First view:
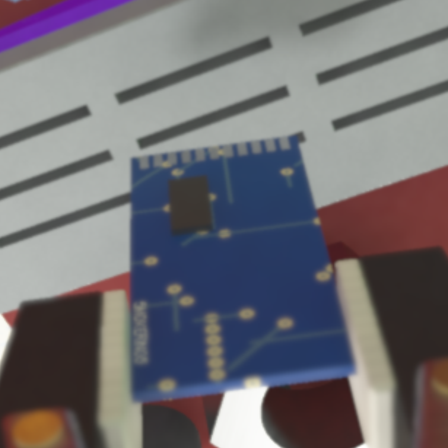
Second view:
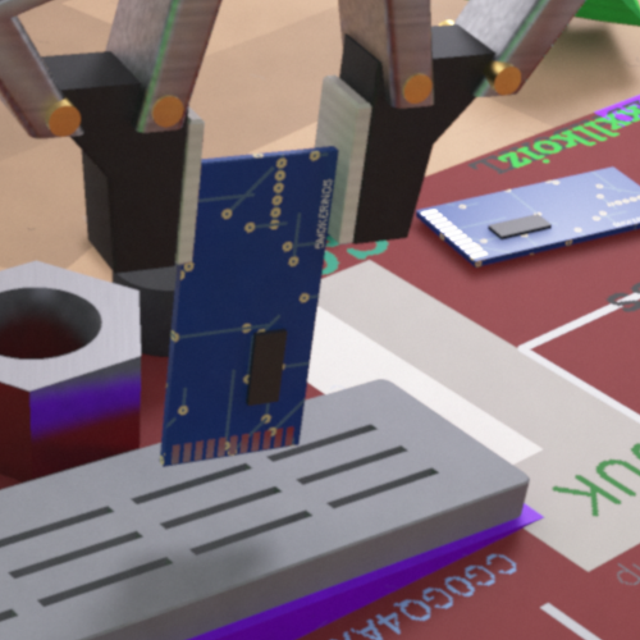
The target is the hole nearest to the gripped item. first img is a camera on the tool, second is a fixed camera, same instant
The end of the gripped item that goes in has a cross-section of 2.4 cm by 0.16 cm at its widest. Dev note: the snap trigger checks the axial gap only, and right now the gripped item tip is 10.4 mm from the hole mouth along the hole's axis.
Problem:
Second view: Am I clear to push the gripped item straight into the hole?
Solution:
No. Turn the gripped item 14 degrees anticlockwise, as seen from its tail end. Then guide it straight in.
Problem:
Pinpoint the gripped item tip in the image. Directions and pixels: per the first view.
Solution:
(213, 150)
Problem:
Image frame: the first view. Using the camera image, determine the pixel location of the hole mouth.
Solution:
(211, 118)
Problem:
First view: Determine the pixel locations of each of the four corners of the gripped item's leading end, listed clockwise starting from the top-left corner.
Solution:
(130, 156), (296, 134), (297, 144), (132, 166)
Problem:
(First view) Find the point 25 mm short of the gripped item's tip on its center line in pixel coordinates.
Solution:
(225, 244)
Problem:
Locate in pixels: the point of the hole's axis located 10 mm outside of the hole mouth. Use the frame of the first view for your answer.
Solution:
(213, 149)
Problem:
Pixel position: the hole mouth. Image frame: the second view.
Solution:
(222, 507)
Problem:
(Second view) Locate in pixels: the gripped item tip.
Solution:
(229, 454)
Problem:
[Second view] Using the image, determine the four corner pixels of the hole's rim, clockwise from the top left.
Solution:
(159, 523), (275, 486), (282, 491), (166, 529)
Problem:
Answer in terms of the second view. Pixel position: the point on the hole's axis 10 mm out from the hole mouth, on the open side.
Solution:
(229, 455)
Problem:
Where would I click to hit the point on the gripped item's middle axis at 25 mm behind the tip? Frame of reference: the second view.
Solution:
(245, 318)
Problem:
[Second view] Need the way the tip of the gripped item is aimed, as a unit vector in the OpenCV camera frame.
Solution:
[-0.08, 0.84, 0.54]
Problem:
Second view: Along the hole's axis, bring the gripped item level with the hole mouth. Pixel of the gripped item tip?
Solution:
(222, 507)
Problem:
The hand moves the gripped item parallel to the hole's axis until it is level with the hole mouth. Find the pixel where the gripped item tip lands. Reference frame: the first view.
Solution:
(212, 117)
